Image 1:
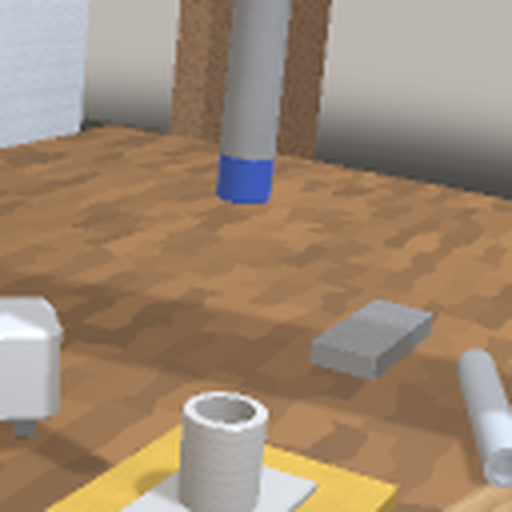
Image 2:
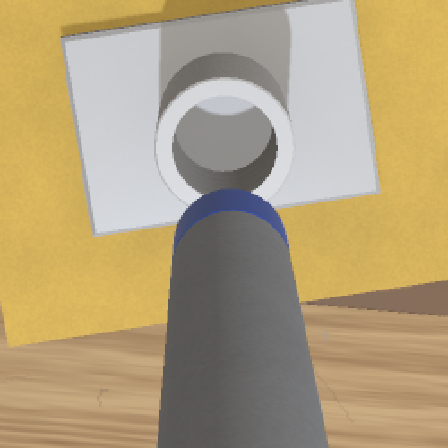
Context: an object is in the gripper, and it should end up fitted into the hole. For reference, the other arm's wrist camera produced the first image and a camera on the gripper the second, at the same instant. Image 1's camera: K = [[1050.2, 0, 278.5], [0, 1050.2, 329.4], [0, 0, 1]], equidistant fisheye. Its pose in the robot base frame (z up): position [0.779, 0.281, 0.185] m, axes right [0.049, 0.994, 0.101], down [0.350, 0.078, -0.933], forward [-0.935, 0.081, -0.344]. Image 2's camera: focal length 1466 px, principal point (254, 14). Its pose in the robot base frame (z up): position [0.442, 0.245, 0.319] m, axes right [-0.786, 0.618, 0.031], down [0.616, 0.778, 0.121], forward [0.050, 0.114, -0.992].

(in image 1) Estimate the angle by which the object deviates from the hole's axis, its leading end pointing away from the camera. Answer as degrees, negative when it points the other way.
0
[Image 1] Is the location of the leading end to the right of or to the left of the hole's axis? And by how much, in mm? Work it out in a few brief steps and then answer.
Leading end at (242, 199), hole at (225, 409)
Gap along the axis ≈ 68.5 mm
Pushed straight in, it lands at (223, 408)
Its miss has a component of 2.2 px to the left
Scale that way ≈ 3.14 px/mm
Offset = 2.2 / 3.14 = 0.7 mm
Answer: left, 0.7 mm
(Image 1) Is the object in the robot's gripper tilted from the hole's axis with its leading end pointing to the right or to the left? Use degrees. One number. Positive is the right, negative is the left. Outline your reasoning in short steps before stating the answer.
Leading end at (242, 199)
50 mm back along its center line: (259, 31)
If it were straight, that would be at (259, 31)
The difference has a component of 0.0 px to the right
At about 3.49 px/mm, that's 0.0 / 3.49 = 0.0 mm
Its back end leans asin(0.0 / 50) = 0° that way
Answer: 0
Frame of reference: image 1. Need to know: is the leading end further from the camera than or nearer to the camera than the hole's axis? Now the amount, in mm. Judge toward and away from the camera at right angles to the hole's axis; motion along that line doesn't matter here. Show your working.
Image 1: leading end at (242, 199), hole at (225, 409)
Image 2: leading end at (230, 242), hole at (224, 147)
Let g be the gap along the axis, d the offset away from image 1's camera, and s the offset to the right in image 1
s ≈ -0.7 mm
In image 1 it looks 62.4 mm out along the axis: 0.91 g + 0.42 d = 62.4
In image 2 it looks 0.0 mm across the axis (right is positive): 0.84 d + 0.55 s = 0.0
Solving: g = 68.4 mm, d = 0.5 mm
Answer: further, 0.5 mm
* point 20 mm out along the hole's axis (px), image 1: (231, 351)
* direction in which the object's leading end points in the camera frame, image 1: [-0.10, 0.93, 0.34]
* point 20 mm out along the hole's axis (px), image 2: (226, 171)
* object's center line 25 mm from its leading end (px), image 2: (233, 296)
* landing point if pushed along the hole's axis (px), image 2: (224, 143)
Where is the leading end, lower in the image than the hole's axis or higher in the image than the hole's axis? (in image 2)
higher
